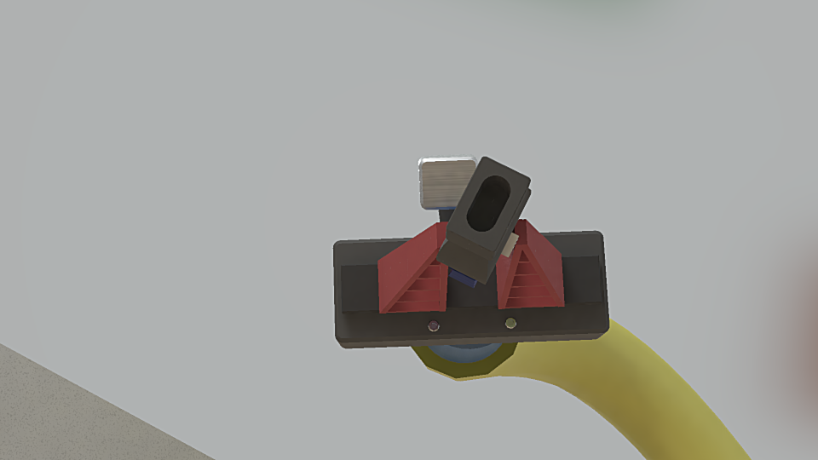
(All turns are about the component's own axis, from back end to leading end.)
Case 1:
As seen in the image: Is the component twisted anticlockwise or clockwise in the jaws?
clockwise
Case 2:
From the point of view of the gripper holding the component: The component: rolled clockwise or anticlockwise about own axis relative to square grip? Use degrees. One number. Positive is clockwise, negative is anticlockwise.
-29.2
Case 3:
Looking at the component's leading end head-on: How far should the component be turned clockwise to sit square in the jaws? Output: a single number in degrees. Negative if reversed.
-29.2
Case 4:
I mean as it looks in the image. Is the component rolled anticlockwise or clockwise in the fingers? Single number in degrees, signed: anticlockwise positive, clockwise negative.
-29.2
